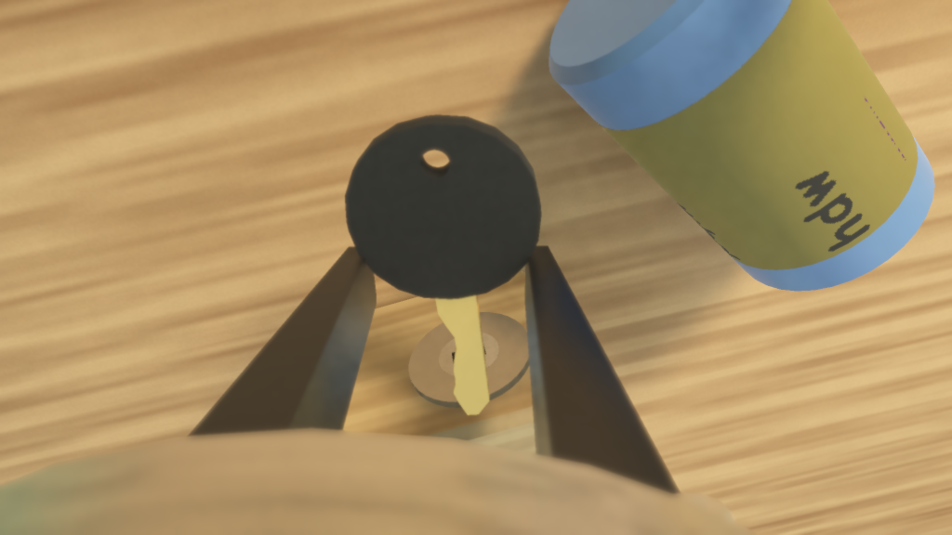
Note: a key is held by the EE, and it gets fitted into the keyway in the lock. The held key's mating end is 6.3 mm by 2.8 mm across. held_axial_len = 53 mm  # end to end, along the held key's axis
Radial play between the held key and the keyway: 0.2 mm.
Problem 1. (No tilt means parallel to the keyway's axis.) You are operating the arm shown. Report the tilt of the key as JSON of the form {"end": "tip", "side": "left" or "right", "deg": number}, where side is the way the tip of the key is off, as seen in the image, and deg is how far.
{"end": "tip", "side": "left", "deg": 8}

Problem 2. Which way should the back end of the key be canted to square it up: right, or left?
It should be canted left.

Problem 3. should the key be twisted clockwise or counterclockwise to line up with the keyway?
counterclockwise

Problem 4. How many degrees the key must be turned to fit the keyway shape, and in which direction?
9° counterclockwise

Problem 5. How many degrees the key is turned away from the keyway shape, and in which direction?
9° clockwise

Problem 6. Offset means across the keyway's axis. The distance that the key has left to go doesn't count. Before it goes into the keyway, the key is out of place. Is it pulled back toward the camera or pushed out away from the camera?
Pulled back

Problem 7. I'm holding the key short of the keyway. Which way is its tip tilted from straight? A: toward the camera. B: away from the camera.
A

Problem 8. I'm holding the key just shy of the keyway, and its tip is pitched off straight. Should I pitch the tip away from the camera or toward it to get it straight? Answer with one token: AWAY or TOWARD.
AWAY
